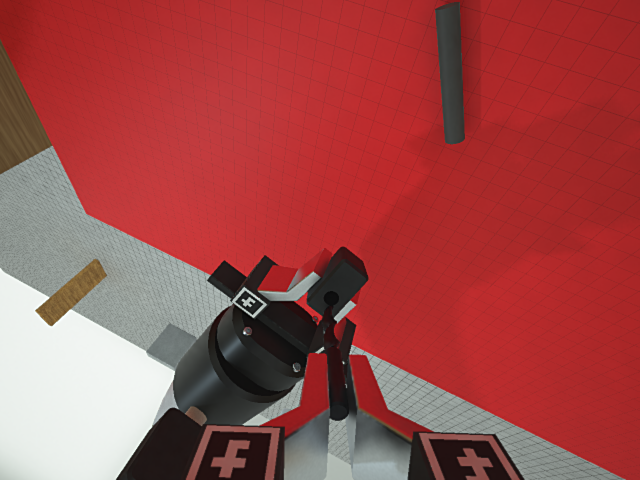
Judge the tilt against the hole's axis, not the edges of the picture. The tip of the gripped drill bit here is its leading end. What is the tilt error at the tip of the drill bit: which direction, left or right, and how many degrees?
Left, 2°

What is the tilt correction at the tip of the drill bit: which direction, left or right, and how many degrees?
Right, 2°

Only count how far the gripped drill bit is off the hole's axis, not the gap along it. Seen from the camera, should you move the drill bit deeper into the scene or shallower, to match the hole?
Shallower

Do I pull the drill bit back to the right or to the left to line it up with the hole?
right

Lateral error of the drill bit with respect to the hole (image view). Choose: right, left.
Left

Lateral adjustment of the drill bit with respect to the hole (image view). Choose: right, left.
Right
